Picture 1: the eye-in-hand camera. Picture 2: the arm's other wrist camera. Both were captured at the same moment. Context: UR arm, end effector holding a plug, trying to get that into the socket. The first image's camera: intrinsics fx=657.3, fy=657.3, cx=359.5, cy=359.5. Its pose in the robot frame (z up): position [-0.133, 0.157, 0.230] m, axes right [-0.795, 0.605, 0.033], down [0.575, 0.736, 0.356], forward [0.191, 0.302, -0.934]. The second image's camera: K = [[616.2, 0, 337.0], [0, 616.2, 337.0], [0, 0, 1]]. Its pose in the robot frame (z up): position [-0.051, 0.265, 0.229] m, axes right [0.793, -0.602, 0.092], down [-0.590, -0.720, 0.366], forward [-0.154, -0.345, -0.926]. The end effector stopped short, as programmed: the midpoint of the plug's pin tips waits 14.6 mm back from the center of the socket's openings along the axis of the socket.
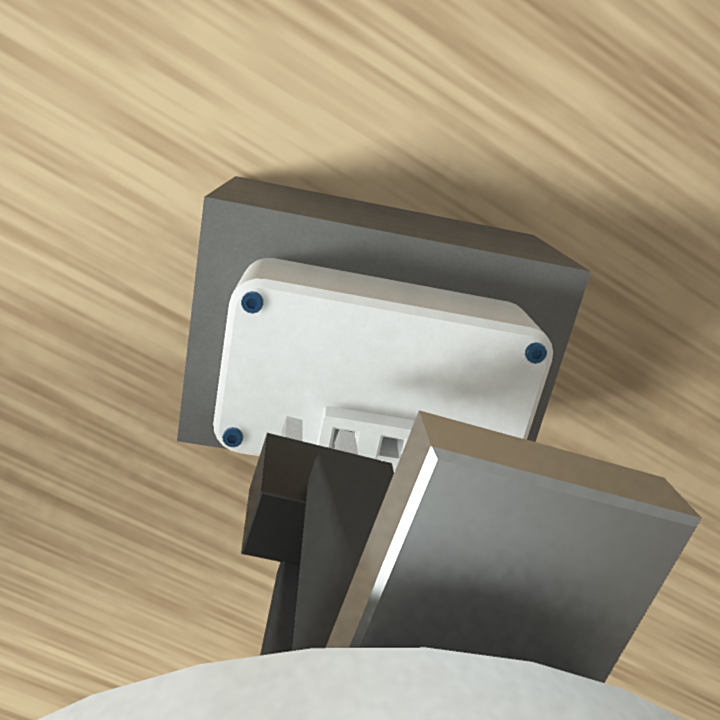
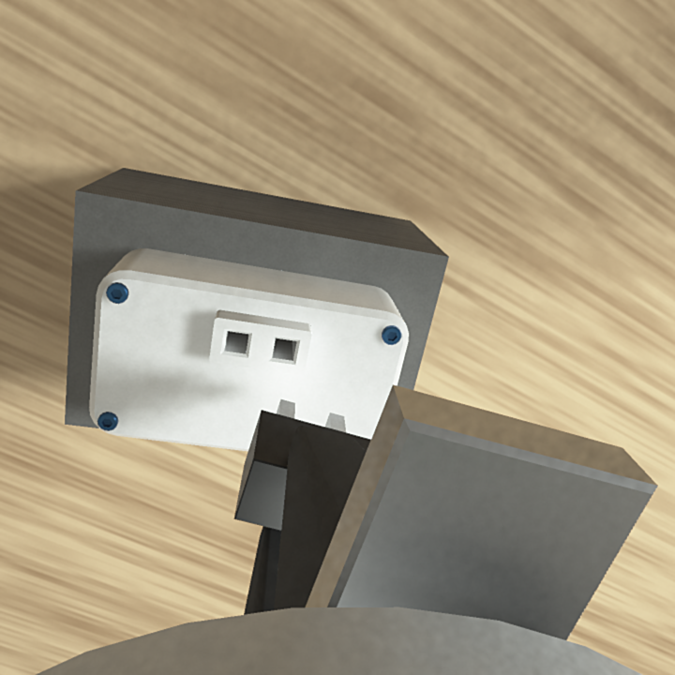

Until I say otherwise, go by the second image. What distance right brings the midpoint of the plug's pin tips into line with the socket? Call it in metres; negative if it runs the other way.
-0.0115

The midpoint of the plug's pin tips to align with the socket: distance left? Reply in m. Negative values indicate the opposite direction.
0.0115

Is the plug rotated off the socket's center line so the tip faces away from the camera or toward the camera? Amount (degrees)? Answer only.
2 degrees away

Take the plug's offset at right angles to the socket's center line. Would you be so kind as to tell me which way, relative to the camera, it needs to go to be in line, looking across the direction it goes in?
Toward the camera

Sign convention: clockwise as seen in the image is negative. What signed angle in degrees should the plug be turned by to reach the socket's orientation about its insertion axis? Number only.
7

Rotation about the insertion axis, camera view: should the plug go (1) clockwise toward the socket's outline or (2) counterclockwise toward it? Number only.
2
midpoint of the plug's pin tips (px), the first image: (318, 431)
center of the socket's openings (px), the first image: (367, 445)
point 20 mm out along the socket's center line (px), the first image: (372, 489)
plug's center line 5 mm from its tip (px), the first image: (319, 443)
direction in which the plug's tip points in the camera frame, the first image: [-0.08, -0.39, 0.92]
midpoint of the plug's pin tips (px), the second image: (310, 414)
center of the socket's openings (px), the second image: (260, 347)
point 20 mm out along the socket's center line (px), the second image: (258, 381)
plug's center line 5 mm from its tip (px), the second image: (310, 424)
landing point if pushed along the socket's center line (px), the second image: (307, 386)
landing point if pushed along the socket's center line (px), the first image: (320, 403)
